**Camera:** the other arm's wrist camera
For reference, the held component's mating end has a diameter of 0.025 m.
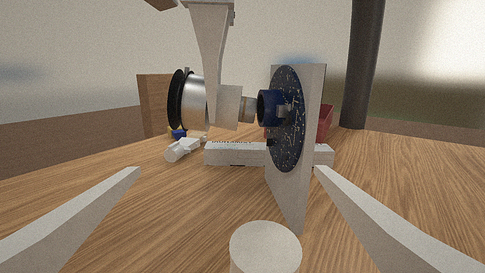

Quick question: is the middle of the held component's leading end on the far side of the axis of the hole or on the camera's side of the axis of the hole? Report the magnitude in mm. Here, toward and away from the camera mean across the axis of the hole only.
Hard to tell from this view: probably between 3.0 mm to the camera's side and 13.0 mm to the far side. I'd look again from closer, or from another side.
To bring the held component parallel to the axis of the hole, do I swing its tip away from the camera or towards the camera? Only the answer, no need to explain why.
Away
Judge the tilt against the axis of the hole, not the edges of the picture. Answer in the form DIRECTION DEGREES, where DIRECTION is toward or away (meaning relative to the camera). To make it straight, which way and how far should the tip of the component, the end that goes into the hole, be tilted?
away 9
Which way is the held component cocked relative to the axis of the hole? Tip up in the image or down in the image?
Down
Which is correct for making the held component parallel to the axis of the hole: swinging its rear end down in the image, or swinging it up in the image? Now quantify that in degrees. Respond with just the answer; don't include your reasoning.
9° down
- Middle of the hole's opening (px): (260, 108)
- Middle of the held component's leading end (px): (255, 111)
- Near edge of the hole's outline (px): (263, 108)
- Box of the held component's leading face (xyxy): [253, 98, 257, 123]
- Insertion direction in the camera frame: [0.99, -0.03, 0.15]
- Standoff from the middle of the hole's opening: 3.3 mm
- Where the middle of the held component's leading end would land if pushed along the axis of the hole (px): (258, 111)
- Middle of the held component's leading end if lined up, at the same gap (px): (256, 108)
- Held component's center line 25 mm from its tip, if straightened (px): (229, 111)
